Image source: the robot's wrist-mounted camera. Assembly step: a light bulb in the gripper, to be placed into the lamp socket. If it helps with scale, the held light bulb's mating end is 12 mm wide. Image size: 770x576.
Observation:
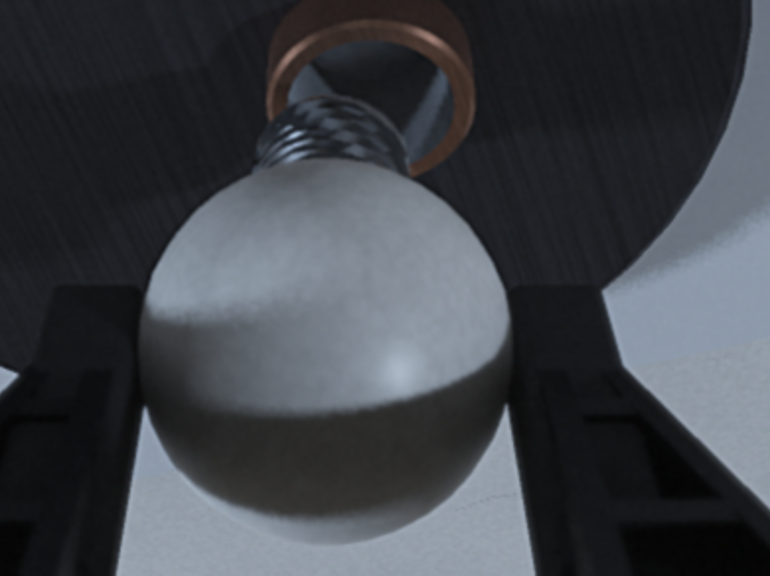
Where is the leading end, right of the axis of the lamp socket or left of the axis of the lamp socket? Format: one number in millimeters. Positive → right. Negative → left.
-3.1
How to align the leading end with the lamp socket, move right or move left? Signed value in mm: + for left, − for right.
-3.1
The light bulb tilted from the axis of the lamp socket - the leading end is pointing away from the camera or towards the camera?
away
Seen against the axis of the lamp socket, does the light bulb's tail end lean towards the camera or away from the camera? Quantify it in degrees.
14° towards
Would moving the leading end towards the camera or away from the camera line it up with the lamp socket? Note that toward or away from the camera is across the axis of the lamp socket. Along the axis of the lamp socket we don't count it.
towards
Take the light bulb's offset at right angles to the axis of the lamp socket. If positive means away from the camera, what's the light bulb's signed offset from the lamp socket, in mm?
+0.9 mm
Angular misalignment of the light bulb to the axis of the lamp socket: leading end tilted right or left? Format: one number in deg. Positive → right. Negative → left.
+1
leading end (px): [331, 163]
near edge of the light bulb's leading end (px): [330, 93]
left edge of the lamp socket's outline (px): [287, 109]
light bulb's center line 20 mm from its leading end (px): [327, 297]
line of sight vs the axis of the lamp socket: 38°
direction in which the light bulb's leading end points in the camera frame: [0.02, -0.29, 0.96]
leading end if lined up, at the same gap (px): [372, 152]
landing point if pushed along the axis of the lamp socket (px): [331, 117]
